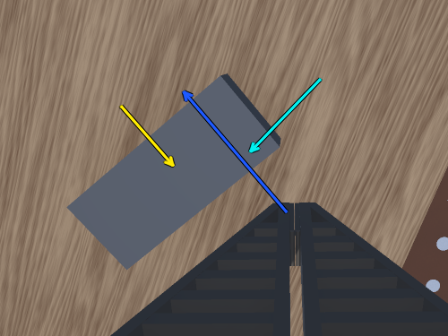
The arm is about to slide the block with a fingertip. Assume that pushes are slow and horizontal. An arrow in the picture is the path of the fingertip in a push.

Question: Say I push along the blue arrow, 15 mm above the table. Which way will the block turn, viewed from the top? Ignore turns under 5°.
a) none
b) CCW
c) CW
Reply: b
